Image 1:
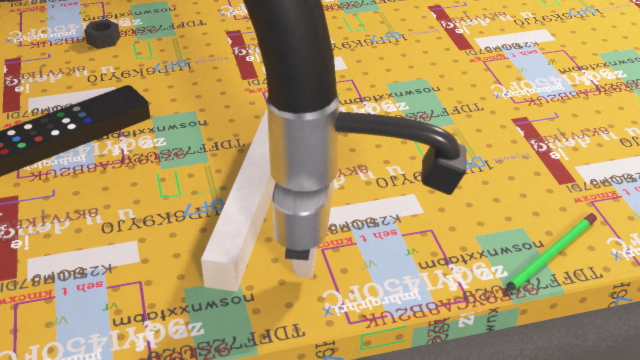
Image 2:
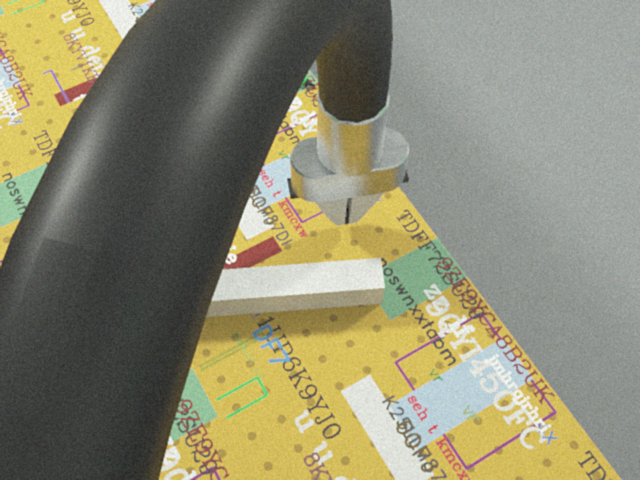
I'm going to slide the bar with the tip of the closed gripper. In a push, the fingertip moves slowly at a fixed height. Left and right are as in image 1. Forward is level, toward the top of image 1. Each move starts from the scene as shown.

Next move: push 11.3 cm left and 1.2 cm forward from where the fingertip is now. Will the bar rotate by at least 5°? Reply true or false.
true

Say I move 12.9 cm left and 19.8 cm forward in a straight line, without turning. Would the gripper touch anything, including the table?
Yes

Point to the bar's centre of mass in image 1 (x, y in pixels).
[253, 191]
